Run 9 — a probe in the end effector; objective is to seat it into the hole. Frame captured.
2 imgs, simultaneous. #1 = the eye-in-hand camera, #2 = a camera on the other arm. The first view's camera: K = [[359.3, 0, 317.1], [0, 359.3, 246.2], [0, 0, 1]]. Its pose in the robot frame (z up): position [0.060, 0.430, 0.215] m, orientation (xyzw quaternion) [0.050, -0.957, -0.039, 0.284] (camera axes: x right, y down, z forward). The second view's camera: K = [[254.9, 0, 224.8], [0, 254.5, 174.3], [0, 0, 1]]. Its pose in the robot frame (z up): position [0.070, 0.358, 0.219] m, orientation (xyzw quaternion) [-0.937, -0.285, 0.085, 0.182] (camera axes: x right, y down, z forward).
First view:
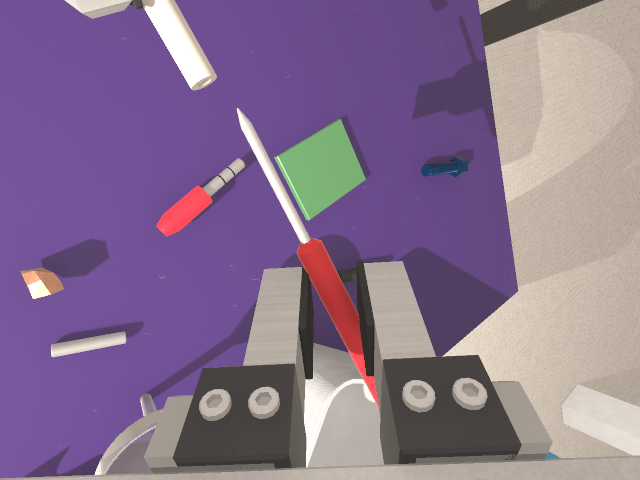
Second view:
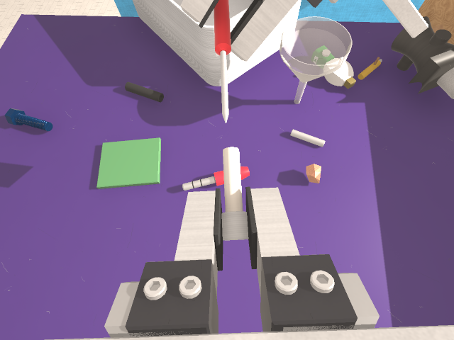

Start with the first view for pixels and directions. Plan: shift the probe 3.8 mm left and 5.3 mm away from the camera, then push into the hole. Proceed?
Not yet. Swing the probe's tail end 3 degrees toward the camera, pivoting on its tip. Then make that move, and push it straight in.
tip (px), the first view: (237, 108)
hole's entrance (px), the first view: (204, 82)
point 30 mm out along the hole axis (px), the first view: (268, 194)
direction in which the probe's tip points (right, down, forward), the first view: [-0.43, -0.85, -0.30]
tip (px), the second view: (225, 123)
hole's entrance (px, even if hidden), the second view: (230, 150)
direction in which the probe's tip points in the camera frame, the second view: [0.03, 0.94, -0.33]
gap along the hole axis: 9.3 mm
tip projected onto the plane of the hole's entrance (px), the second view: (226, 144)
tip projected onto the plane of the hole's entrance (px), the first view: (215, 68)

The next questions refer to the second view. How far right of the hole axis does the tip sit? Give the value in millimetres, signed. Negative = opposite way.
-1.5

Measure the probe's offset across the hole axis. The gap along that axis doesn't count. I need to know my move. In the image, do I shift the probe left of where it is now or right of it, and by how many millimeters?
Right of it, 1.5 mm

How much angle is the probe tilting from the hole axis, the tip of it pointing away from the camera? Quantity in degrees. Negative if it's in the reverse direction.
-4

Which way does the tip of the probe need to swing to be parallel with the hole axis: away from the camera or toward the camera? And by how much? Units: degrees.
away, 4 degrees
